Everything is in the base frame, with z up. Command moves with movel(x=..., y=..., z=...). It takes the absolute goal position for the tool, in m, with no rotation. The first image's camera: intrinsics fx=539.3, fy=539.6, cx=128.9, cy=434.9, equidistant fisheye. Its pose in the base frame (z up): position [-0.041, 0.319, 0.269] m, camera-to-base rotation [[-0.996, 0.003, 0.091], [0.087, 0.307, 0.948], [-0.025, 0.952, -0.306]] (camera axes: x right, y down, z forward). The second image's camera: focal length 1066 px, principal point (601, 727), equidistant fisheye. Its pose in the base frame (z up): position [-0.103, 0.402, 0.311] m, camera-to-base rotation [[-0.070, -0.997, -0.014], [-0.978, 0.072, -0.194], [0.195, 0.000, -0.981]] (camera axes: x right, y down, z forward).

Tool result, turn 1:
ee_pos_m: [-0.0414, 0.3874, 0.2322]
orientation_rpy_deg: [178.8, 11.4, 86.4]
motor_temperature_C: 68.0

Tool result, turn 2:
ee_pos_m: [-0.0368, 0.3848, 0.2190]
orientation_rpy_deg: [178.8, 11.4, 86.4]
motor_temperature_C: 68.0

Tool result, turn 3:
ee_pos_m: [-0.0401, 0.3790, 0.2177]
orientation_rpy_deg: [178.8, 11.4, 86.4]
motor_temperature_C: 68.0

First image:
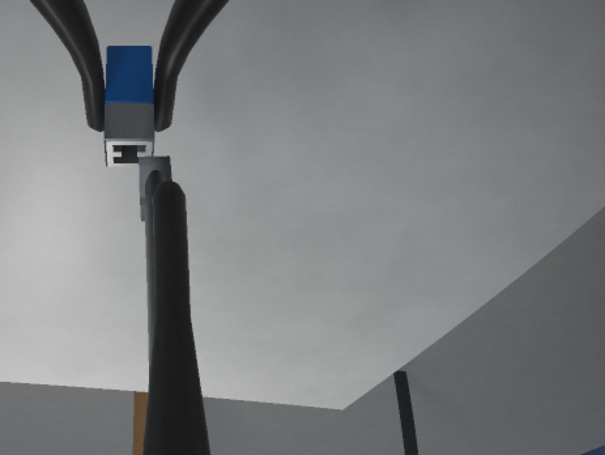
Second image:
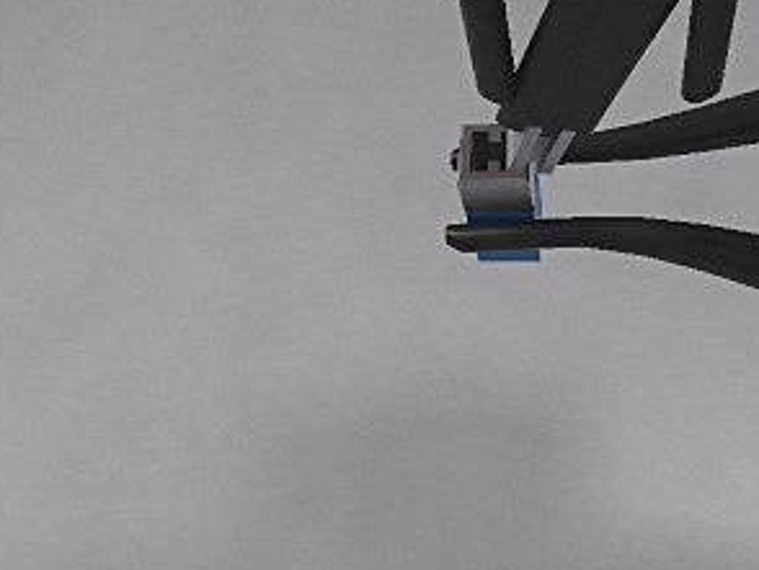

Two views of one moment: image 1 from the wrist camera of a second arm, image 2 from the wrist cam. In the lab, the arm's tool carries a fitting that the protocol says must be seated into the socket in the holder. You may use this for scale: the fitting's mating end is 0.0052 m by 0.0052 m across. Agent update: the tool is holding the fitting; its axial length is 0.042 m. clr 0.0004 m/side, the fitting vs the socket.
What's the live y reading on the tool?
0.3790
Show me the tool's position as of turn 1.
[-0.0414, 0.3874, 0.2322]
